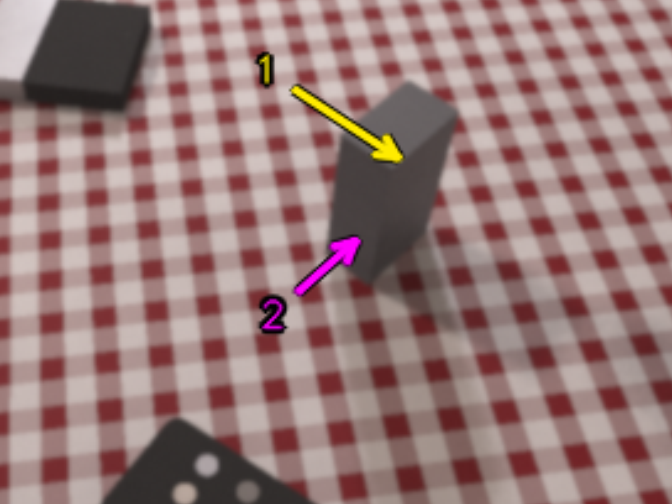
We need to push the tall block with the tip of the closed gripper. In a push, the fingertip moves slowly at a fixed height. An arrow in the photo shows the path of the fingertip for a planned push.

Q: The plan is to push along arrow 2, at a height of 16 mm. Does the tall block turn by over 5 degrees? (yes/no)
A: no
